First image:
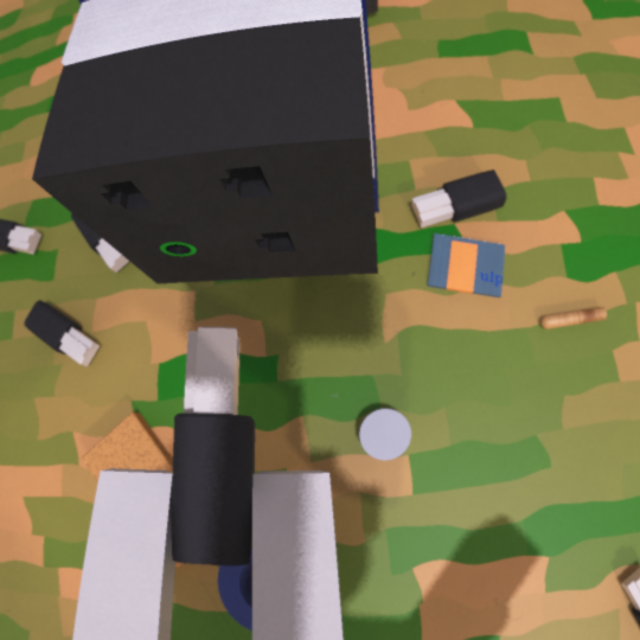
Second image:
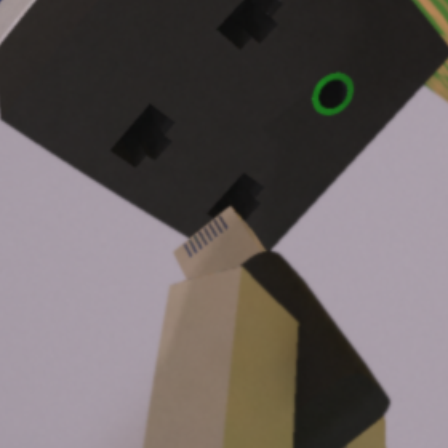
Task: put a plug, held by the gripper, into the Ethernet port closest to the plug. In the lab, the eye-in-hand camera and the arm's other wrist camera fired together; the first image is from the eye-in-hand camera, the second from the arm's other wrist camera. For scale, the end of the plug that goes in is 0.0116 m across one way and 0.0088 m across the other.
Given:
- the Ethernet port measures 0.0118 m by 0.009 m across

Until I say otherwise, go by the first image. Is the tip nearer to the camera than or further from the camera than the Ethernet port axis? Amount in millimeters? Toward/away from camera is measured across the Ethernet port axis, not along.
Further, 1.5 mm
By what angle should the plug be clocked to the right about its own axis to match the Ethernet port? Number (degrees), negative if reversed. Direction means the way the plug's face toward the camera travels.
-12.0
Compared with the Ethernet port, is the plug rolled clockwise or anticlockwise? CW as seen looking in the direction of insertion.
Clockwise
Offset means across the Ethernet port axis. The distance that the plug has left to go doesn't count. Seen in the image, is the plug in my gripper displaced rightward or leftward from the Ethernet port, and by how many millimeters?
Leftward, 4.1 mm
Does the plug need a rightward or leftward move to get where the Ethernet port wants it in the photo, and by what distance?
Rightward, 4.1 mm
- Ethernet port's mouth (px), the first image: (249, 182)
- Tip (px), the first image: (220, 334)
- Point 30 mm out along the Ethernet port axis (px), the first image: (243, 329)
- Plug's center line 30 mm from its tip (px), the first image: (214, 502)
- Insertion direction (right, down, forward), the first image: [0.01, -0.97, 0.26]
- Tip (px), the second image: (212, 239)
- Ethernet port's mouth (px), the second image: (142, 136)
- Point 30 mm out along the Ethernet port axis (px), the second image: (190, 226)
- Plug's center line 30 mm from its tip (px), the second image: (293, 371)
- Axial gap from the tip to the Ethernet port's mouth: 30.8 mm
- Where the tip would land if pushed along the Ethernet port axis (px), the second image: (159, 147)
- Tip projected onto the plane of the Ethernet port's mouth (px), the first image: (229, 185)
